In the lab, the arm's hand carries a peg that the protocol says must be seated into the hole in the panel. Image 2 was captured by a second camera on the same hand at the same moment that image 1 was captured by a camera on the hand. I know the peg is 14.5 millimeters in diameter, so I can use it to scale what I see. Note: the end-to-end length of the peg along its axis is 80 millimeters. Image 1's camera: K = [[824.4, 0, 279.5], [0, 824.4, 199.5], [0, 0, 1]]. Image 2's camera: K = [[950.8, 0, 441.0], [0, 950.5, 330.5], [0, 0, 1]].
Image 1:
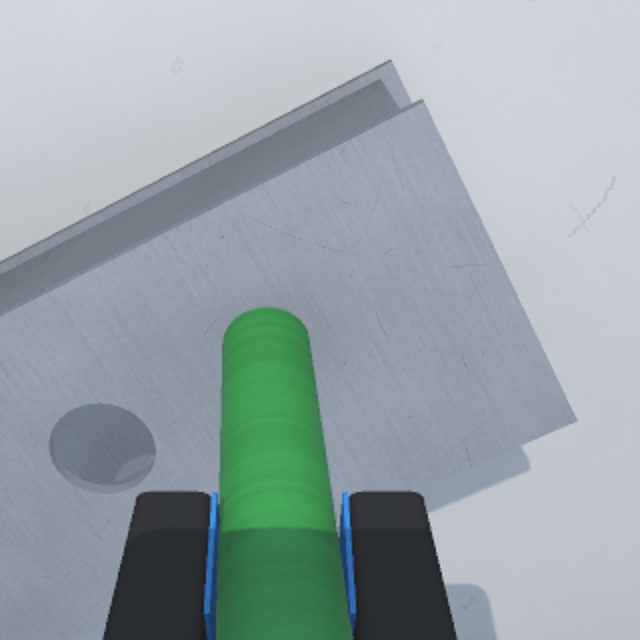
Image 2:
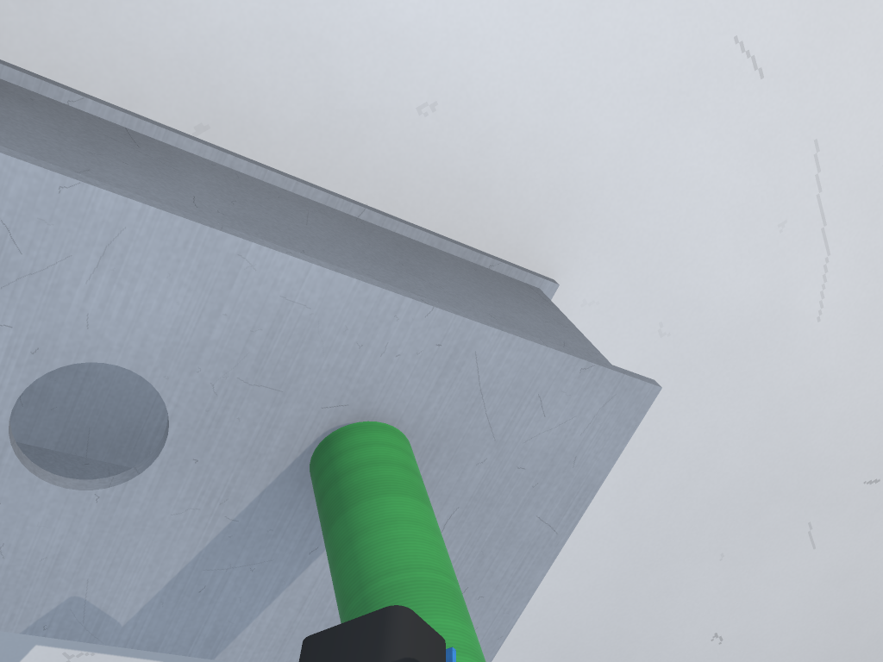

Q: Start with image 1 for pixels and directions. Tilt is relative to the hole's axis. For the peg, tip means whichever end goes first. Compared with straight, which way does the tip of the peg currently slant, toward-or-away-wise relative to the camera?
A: Toward the camera
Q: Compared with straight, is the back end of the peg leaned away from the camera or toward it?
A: Away from the camera
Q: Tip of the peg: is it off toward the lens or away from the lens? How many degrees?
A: Toward the lens, 5°
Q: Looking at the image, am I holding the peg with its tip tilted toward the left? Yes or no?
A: Yes
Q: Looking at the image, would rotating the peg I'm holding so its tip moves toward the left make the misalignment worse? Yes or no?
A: Yes
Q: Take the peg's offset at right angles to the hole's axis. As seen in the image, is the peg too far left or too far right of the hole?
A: Too far right
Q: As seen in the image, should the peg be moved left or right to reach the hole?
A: Left
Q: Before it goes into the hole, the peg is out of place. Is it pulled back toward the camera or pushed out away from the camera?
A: Pulled back
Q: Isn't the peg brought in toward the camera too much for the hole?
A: Yes
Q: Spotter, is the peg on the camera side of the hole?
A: Yes
